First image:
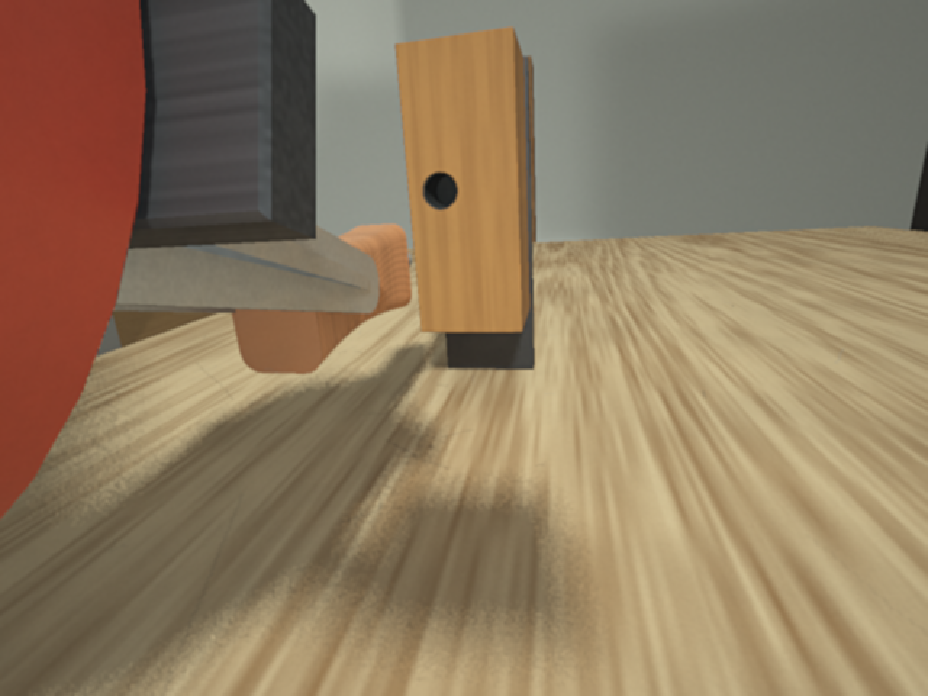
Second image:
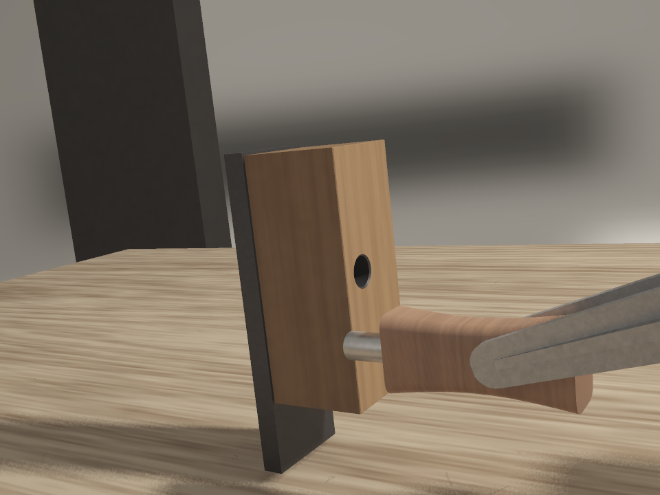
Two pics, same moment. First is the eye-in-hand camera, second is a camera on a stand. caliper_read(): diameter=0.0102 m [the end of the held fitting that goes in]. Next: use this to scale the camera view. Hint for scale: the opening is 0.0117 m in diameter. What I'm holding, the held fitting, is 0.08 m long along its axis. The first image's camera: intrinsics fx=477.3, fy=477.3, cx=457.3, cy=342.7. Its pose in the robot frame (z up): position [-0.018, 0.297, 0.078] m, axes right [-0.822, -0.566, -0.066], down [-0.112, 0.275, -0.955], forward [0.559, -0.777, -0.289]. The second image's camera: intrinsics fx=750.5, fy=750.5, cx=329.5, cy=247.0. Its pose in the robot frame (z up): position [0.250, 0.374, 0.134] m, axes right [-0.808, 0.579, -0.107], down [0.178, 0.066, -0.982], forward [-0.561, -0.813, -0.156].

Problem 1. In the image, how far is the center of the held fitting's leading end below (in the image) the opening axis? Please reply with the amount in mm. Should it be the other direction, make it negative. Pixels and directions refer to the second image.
27
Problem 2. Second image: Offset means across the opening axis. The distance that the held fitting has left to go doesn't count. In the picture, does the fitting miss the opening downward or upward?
It misses downward in the picture.
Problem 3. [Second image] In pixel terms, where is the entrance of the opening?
(362, 271)
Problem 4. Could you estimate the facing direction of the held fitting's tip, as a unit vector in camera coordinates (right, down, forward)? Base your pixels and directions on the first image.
[0.21, -0.30, 0.93]
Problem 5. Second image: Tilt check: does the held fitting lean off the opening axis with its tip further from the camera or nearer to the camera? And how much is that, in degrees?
0 degrees
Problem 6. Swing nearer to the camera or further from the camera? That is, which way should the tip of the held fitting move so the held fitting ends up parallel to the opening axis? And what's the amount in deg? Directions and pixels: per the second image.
0 degrees
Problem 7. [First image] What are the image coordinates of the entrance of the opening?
(440, 190)
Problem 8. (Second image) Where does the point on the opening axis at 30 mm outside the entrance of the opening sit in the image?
(437, 272)
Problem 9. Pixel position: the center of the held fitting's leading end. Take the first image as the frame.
(398, 260)
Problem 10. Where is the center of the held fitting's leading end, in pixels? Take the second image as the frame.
(350, 345)
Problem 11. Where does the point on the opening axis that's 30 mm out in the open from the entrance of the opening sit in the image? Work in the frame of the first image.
(414, 190)
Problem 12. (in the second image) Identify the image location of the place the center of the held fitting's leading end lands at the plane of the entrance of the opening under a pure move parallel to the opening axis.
(345, 345)
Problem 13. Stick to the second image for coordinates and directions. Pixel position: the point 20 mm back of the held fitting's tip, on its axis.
(400, 349)
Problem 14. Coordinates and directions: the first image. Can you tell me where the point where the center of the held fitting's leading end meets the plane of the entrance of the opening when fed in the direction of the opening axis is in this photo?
(400, 259)
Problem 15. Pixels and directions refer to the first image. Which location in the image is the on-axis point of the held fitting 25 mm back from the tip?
(372, 270)
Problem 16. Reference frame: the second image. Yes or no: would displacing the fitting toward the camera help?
No
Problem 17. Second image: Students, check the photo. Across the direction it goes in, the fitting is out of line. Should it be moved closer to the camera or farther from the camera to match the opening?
Farther
